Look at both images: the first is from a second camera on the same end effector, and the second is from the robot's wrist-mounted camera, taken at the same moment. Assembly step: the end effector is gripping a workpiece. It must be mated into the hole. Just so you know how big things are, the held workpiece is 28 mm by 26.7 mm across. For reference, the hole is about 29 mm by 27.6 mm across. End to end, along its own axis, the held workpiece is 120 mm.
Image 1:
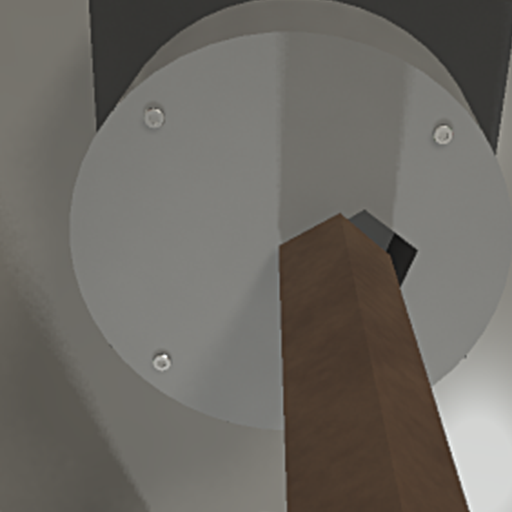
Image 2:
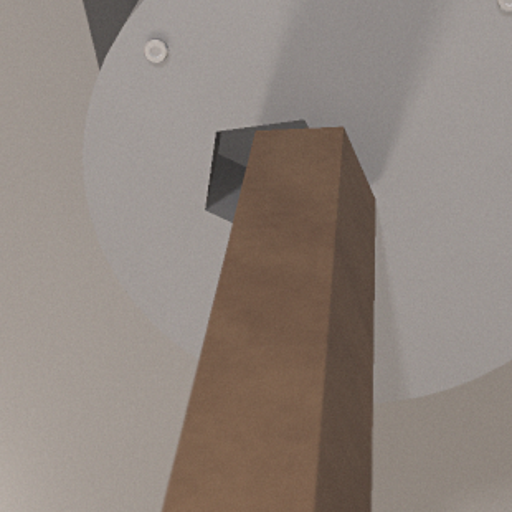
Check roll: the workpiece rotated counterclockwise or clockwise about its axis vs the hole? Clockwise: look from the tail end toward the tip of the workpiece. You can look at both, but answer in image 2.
Clockwise
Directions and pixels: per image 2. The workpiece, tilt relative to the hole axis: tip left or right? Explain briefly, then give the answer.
Tip at (304, 182)
50 mm back along its center line: (284, 328)
If it were straight, that would be at (298, 316)
The difference has a component of 12.8 px left
At about 6.29 px/mm, that's 12.8 / 6.29 = 2.0 mm
Its tail end leans asin(2.0 / 50) = 2° that way, so its tip points right
Answer: Right
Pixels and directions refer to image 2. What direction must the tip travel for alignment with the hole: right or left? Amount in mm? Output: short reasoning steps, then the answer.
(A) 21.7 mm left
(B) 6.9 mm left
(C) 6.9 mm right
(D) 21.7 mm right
Tip at (304, 182), hole at (270, 181)
Gap along the axis ≈ 2.5 mm
Pushed straight in, it lands at (304, 177)
Its miss has a component of 34.1 px right
Scale that way ≈ 4.92 px/mm
Offset = 34.1 / 4.92 = 6.9 mm
Answer: B
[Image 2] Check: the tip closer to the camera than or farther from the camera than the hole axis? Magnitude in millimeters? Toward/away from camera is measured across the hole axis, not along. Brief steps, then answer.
Image 2: tip at (304, 182), hole at (270, 181)
Image 1: tip at (332, 267), hole at (360, 264)
Let g be the gap along the axis, d the offset away from image 2's camera, and s the offset to the right in image 2
s ≈ 6.9 mm
In image 2 it looks -0.5 mm out along the axis: 0.43 g + 0.9 d - 0.03 s = -0.5
In image 1 it looks 0.1 mm out along the axis: 0.46 g - 0.82 d - 0.34 s = 0.1
Solving: g = 2.6 mm, d = -1.5 mm
Answer: 1.5 mm closer
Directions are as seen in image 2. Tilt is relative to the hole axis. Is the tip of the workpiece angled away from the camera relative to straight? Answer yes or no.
no
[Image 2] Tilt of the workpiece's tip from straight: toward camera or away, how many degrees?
Toward, 3°
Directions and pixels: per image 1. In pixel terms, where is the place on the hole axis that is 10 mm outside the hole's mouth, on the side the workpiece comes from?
(361, 283)
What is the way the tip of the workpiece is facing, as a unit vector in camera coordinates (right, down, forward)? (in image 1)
[-0.12, -0.40, 0.91]
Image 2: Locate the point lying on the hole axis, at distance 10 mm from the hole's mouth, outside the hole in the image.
(267, 202)
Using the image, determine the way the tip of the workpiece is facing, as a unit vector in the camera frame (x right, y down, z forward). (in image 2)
[0.11, -0.47, 0.88]
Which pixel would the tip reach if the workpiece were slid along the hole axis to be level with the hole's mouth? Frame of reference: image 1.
(332, 262)
